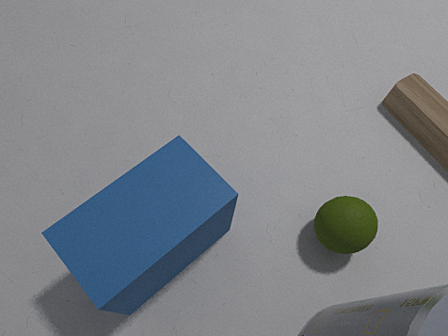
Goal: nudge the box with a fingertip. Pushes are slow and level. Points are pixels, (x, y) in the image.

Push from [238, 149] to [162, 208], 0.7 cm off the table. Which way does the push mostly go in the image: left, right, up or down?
left

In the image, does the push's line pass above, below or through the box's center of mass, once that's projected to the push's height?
Above it

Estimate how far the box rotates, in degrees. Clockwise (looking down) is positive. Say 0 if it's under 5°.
-12
